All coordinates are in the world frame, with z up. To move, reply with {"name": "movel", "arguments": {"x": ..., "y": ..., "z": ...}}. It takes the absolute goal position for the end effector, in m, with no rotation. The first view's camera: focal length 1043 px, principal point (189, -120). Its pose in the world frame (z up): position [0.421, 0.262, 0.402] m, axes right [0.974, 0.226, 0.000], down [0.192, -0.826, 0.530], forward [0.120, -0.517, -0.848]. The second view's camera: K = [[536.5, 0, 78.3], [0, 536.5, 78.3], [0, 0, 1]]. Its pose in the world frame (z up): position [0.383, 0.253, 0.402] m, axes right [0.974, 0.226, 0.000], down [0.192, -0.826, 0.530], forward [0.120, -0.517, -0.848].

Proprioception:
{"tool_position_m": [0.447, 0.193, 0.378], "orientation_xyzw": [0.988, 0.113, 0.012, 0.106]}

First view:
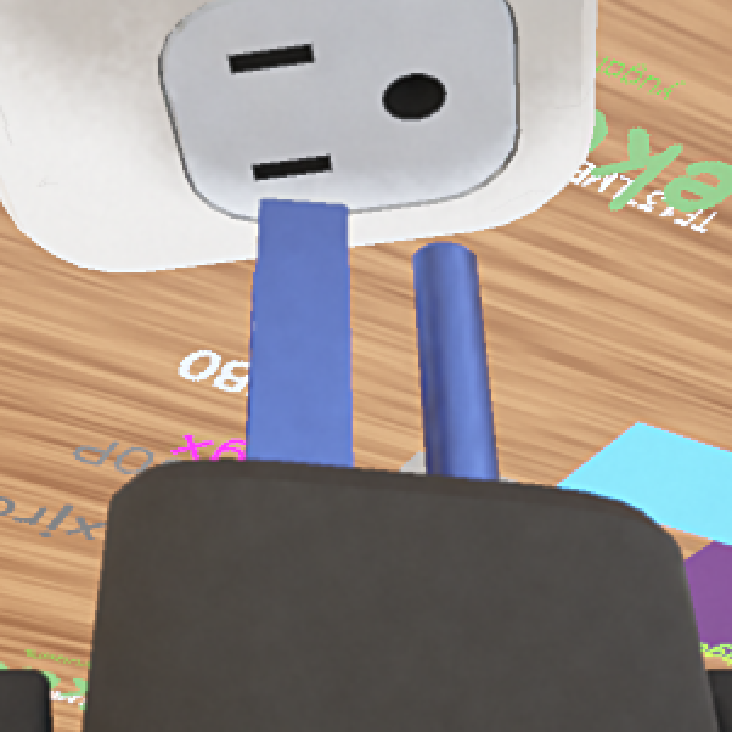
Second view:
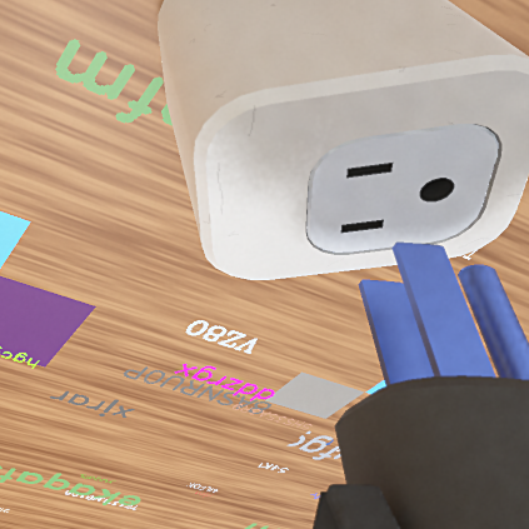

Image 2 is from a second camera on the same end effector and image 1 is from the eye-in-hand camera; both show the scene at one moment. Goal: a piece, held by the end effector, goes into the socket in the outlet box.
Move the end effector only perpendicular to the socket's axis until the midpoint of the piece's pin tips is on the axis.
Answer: {"name": "movel", "arguments": {"x": 0.446, "y": 0.196, "z": 0.378}}
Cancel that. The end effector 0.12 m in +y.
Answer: {"name": "movel", "arguments": {"x": 0.447, "y": 0.313, "z": 0.378}}
